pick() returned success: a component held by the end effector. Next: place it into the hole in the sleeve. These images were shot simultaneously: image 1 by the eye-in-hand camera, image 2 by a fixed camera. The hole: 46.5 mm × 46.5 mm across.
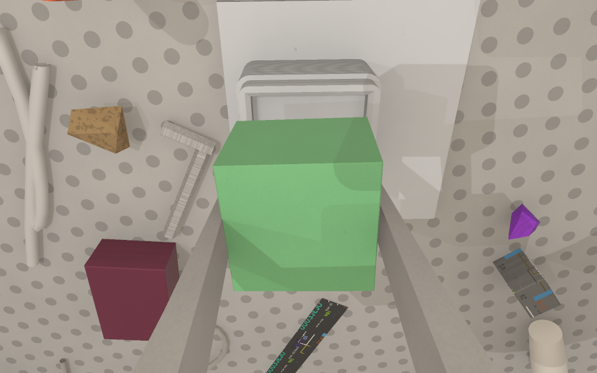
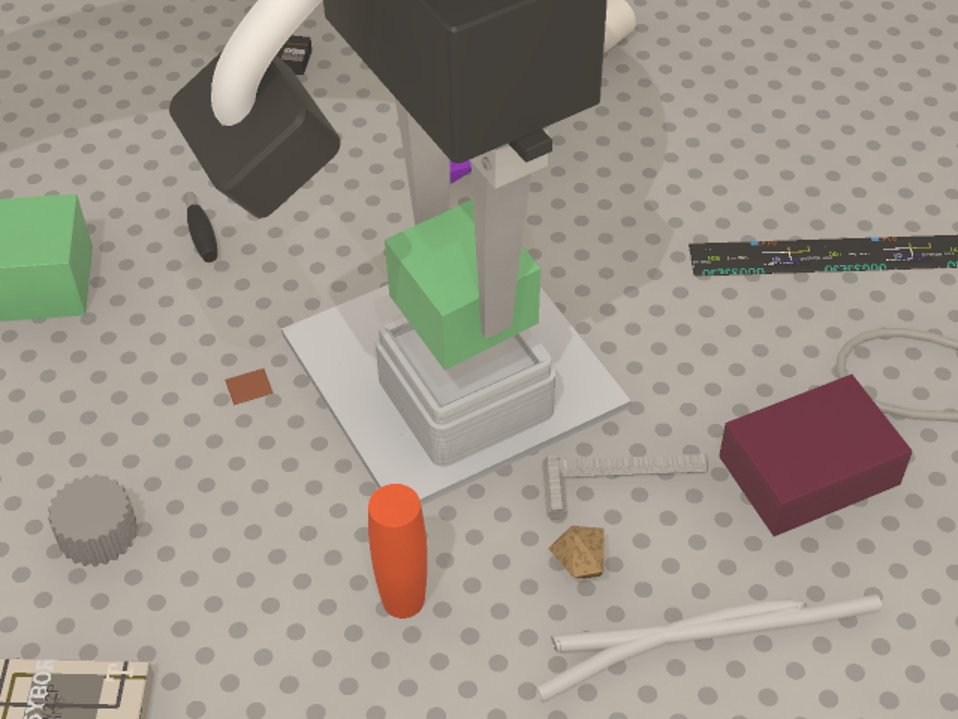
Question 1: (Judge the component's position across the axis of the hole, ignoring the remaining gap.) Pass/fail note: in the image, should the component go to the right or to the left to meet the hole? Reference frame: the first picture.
To the right
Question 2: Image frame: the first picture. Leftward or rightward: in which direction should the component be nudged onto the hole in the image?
Rightward
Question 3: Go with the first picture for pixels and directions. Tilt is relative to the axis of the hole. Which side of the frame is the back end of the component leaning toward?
Left
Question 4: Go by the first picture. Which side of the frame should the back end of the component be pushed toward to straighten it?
Right
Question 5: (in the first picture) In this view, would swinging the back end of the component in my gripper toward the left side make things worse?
Yes
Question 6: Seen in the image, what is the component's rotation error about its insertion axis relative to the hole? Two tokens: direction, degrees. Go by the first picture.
anticlockwise 2
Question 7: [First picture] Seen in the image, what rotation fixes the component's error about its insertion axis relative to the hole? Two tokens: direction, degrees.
clockwise 2
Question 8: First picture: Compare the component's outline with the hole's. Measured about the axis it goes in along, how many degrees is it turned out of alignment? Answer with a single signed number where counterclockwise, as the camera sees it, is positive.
+2 degrees
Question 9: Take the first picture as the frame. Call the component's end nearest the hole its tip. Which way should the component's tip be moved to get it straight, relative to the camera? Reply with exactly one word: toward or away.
toward
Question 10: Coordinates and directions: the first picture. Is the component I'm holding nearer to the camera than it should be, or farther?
It's nearer than it should be.
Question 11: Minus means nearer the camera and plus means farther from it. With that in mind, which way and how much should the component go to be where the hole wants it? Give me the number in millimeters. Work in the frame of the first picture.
+2 mm
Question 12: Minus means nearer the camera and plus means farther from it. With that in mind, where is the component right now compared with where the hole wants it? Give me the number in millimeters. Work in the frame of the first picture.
-2 mm
